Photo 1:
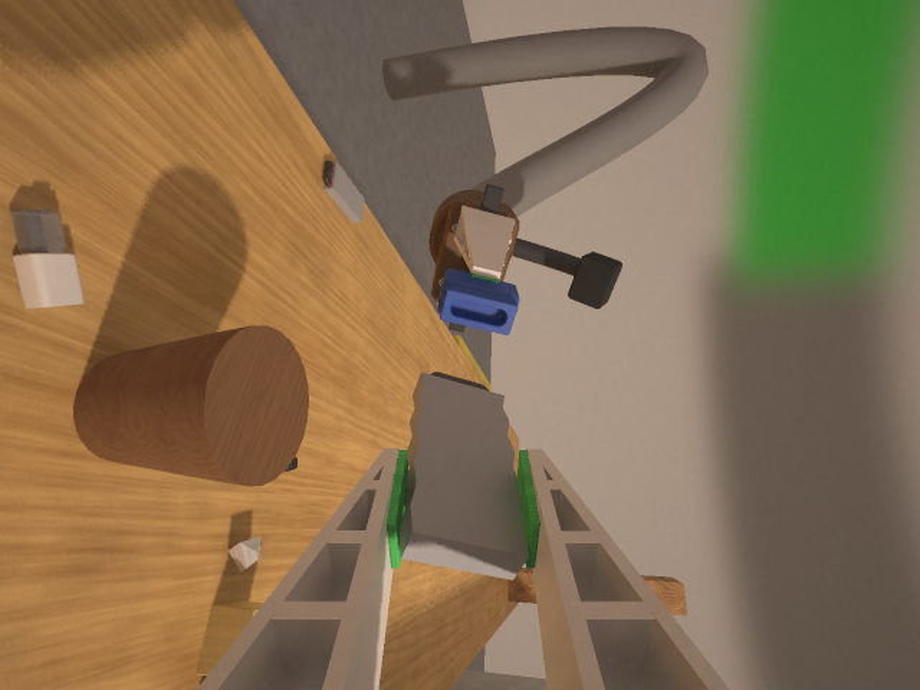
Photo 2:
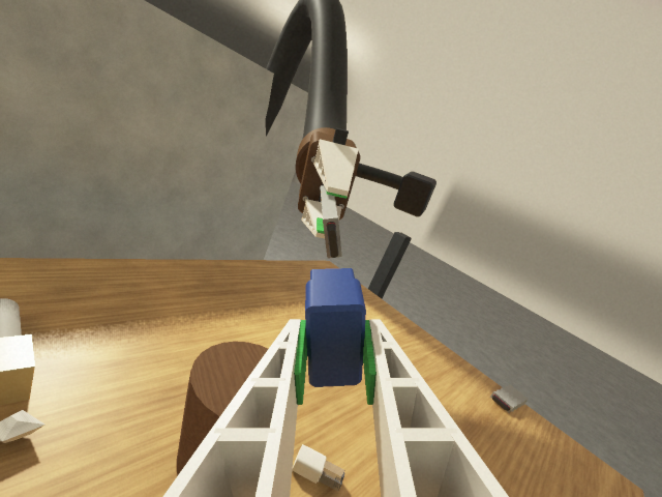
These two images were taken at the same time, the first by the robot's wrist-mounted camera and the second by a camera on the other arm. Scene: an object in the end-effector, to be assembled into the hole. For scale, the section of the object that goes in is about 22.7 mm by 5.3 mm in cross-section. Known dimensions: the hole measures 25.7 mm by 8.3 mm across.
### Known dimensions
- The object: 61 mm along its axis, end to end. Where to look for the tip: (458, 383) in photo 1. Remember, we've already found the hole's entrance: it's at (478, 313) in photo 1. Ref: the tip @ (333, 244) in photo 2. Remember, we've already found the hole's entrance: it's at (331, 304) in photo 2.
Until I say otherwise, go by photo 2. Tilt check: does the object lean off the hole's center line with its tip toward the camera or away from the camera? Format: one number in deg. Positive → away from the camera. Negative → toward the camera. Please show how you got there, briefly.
Tip at (333, 244)
50 mm back along its center line: (328, 207)
If it were straight, that would be at (329, 210)
The difference has a component of 2.5 px toward the camera
At about 1.33 px/mm, that's 2.5 / 1.33 = 1.9 mm
Its back end leans asin(1.9 / 50) = 2° that way, so its tip points away from the camera
Final answer: 2
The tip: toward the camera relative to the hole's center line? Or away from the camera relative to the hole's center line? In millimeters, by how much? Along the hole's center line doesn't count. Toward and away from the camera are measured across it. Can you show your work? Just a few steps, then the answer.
Photo 2: tip at (333, 244), hole at (331, 304)
Photo 1: tip at (458, 383), hole at (478, 313)
Let g be the gap along the axis, d the offset away from photo 2's camera, and s the offset to the right in photo 2
s ≈ 3.3 mm
In photo 2 it looks 33.4 mm out along the axis: 0.63 g - 0.78 d + 0.02 s = 33.4
In photo 1 it looks -8.1 mm across the axis (right is positive): -0.92 d + 0.4 s = -8.1
Solving: g = 65.6 mm, d = 10.2 mm
Final answer: Away, 10.2 mm
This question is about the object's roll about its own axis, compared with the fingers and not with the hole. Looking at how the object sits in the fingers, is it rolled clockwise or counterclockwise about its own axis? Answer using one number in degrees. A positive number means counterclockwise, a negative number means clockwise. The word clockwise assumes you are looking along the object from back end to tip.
-20
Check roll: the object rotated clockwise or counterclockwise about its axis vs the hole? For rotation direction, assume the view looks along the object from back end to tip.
Clockwise
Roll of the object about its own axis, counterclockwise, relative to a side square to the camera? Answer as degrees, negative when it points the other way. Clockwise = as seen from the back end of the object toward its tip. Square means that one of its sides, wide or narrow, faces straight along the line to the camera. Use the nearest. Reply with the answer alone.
0
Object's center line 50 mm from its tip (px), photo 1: (463, 511)
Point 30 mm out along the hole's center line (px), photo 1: (481, 346)
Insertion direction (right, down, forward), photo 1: [0.00, -0.49, 0.87]
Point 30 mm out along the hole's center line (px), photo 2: (328, 262)
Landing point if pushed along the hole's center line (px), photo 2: (342, 323)
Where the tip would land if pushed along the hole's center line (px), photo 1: (459, 300)
